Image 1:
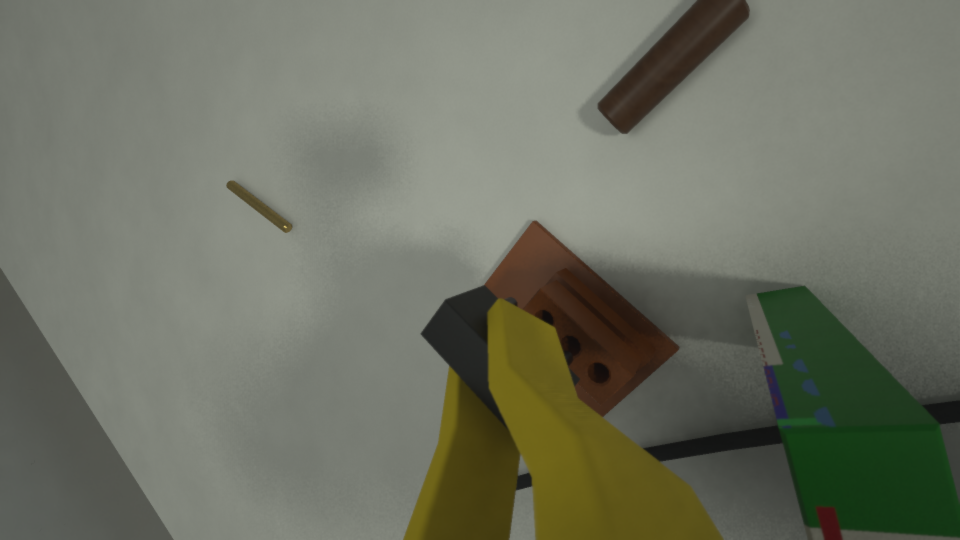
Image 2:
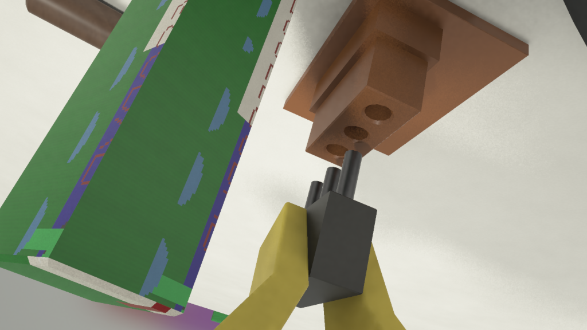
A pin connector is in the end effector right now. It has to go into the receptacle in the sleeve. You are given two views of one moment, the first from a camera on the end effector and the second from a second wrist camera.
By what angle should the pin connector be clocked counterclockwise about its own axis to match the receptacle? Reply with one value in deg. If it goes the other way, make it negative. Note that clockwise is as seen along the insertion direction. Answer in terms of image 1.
0
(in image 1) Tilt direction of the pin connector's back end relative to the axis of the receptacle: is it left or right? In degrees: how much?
0°
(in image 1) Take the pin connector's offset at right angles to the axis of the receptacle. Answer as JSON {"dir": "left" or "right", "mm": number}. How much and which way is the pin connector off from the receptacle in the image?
{"dir": "left", "mm": 8}
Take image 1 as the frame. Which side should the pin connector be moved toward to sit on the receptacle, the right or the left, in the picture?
right
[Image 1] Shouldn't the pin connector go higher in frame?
No
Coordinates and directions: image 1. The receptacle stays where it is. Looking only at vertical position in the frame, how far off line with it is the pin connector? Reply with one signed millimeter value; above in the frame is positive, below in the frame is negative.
+6 mm
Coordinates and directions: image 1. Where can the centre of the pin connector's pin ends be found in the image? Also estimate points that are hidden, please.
(537, 330)
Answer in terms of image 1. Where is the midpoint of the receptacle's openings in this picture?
(569, 346)
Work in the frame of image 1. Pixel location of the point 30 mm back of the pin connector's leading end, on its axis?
(495, 361)
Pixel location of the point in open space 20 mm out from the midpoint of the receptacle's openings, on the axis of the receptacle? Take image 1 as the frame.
(548, 367)
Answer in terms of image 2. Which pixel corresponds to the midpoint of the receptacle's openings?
(355, 134)
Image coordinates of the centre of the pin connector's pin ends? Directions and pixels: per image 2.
(334, 170)
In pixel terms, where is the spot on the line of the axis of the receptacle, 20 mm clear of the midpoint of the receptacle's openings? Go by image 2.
(341, 197)
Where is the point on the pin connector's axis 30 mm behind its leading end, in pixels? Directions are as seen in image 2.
(311, 268)
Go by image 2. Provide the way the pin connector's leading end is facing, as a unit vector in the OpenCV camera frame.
[0.25, -0.85, 0.46]
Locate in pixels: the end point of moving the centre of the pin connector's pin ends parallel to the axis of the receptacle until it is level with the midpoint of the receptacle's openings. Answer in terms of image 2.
(339, 149)
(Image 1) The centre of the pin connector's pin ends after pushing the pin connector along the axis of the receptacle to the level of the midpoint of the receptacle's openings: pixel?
(546, 324)
